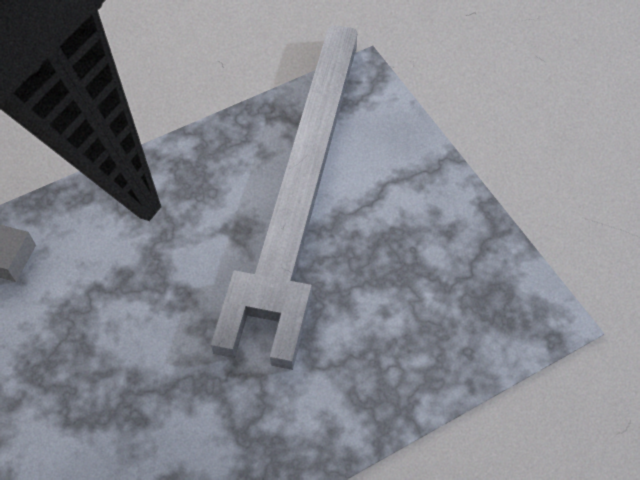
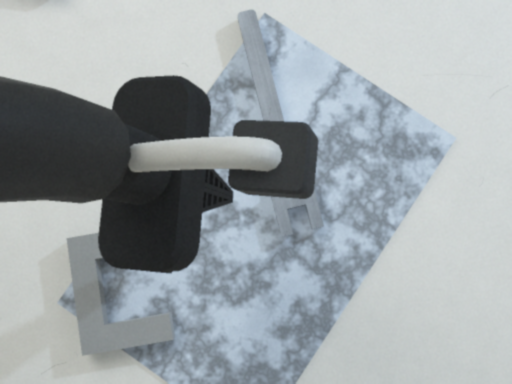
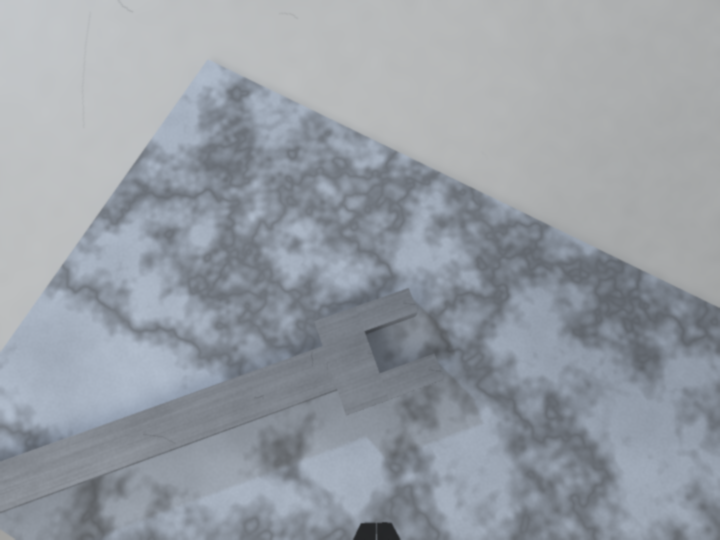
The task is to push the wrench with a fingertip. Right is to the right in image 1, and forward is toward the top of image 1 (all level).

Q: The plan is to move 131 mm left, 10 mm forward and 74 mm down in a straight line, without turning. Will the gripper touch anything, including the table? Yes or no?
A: Yes
